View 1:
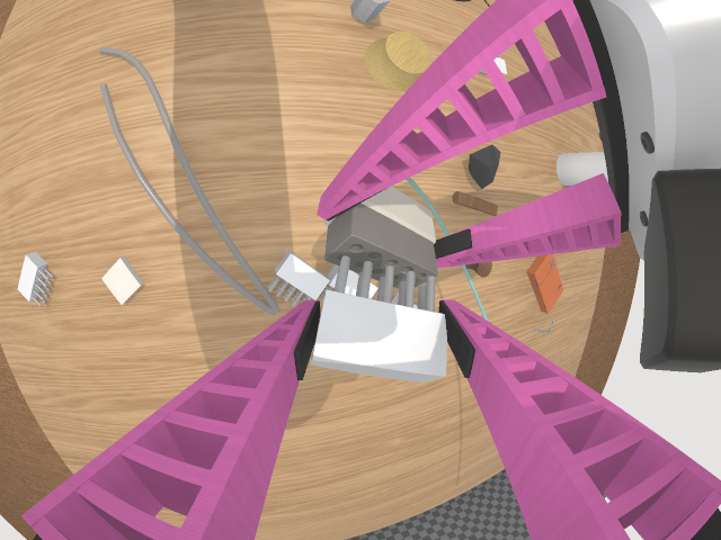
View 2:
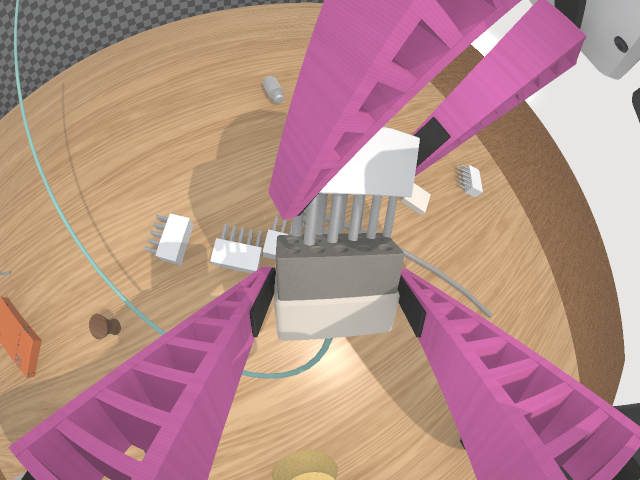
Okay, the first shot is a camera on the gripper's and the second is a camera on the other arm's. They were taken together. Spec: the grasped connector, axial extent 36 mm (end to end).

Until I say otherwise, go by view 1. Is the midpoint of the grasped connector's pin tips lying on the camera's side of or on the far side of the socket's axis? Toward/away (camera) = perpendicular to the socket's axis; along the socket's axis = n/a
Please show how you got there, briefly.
View 1: leading end at (386, 273), socket at (384, 268)
View 2: leading end at (345, 235), socket at (338, 243)
Let g be the gap along the axis, d the offset away from view 1's camera, and s the offset to the right in view 1
s ≈ 0.8 mm
In view 1 it looks 2.1 mm out along the axis: 0.85 g + 0.53 d = 2.1
In view 2 it looks 2.0 mm across the axis (right is positive): -0.81 d - 0.58 s = 2.0
Solving: g = 4.4 mm, d = -3.0 mm
Final answer: Camera's side
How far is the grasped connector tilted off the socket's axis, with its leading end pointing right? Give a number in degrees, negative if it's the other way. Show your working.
Leading end at (386, 273)
30 mm back along its center line: (377, 353)
If it were straight, that would be at (389, 353)
The difference has a component of 11.4 px left
At about 3.09 px/mm, that's 11.4 / 3.09 = 3.7 mm
Its rear end leans asin(3.7 / 30) = 7° that way, so its leading end points right
Final answer: 7
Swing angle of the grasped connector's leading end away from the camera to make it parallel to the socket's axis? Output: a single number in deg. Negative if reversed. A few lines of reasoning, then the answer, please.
Leading end at (386, 273)
30 mm back along its center line: (377, 353)
If it were straight, that would be at (389, 353)
The difference has a component of 0.2 px away from the camera
At about 0.77 px/mm, that's 0.2 / 0.77 = 0.3 mm
Its rear end leans asin(0.3 / 30) = 1° that way, so its leading end points towards the camera
Final answer: 1
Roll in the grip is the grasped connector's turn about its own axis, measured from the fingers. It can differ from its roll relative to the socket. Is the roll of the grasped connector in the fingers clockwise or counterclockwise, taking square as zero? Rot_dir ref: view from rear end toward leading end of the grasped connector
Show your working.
Across its leading end, its midline runs from (340, 263) to (430, 283)
Square in the fingers, that would run from (339, 268) to (433, 278)
So it's rolled about 13° clockwise
Final answer: Clockwise
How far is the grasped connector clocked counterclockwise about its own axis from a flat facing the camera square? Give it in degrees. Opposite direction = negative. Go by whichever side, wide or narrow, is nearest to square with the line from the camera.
-14
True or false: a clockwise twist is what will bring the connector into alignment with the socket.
True
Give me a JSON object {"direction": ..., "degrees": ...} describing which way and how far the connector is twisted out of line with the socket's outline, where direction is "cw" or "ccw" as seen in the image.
{"direction": "ccw", "degrees": 24}
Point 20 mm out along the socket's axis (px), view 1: (385, 316)
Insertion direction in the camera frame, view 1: [0.01, -0.85, 0.52]
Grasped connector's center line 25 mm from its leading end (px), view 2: (355, 159)
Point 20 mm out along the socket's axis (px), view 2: (342, 187)
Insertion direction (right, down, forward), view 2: [-0.03, 0.91, 0.40]
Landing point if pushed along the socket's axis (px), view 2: (344, 247)
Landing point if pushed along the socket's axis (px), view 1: (386, 263)
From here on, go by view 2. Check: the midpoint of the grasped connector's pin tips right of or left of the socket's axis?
Right
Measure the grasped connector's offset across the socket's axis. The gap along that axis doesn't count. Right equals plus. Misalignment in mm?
2.0 mm
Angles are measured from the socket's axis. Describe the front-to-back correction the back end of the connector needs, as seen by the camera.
Leaning toward the camera
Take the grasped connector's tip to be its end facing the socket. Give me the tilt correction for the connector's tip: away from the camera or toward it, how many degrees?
Away from the camera, 6°
